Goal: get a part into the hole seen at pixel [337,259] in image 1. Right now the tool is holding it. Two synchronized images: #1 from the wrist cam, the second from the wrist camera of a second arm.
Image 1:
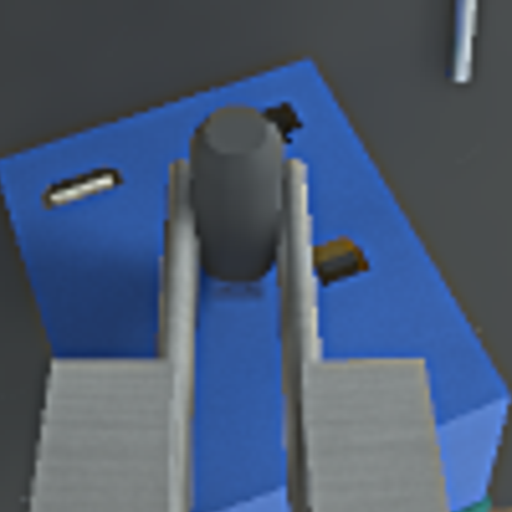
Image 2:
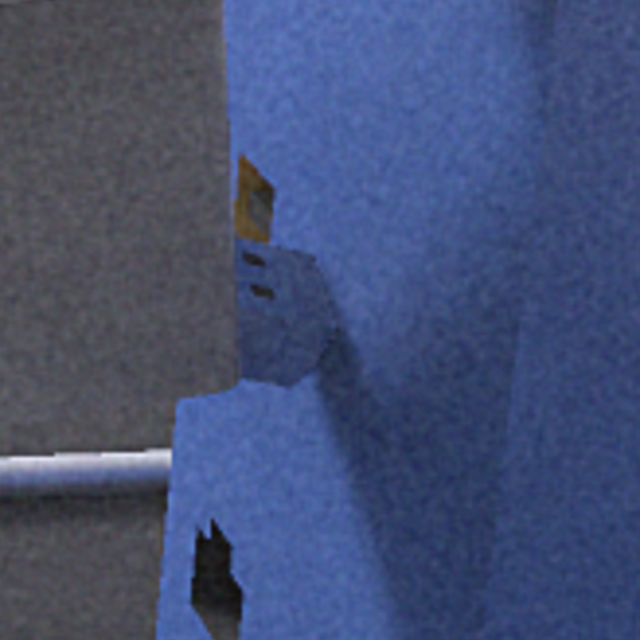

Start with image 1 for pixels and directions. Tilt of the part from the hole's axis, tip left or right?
Left

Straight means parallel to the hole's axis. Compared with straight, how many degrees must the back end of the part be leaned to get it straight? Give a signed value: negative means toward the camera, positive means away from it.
+13°

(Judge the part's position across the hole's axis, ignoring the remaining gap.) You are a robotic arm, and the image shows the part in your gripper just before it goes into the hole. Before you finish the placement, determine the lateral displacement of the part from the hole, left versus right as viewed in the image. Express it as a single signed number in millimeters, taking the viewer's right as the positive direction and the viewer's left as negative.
-16.7 mm

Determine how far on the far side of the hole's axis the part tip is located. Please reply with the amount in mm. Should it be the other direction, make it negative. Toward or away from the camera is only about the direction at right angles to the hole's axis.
-3.0

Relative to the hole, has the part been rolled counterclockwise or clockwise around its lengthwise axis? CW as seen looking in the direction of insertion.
Clockwise
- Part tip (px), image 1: (237, 278)
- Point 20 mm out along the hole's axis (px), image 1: (336, 184)
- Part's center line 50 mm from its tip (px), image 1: (236, 133)
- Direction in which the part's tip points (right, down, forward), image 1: [-0.01, 0.50, 0.87]
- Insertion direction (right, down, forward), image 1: [0.07, 0.68, 0.73]
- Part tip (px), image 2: (307, 327)
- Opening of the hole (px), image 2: (252, 217)
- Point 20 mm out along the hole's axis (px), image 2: (6, 223)
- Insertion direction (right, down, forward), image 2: [0.96, 0.01, 0.28]
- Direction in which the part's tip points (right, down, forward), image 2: [0.91, 0.24, 0.34]
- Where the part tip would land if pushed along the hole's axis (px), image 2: (322, 326)
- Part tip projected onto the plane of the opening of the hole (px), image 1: (238, 282)

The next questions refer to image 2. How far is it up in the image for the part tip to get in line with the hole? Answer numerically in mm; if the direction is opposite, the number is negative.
8.4

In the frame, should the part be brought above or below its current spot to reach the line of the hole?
Above
